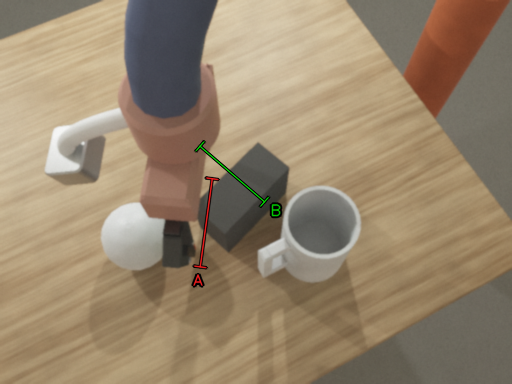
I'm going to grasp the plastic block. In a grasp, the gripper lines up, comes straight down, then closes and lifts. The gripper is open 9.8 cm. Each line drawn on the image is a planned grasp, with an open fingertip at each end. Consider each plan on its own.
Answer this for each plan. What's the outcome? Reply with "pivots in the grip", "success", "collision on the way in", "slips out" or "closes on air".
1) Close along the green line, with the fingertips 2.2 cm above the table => collision on the way in
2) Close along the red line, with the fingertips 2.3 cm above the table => slips out
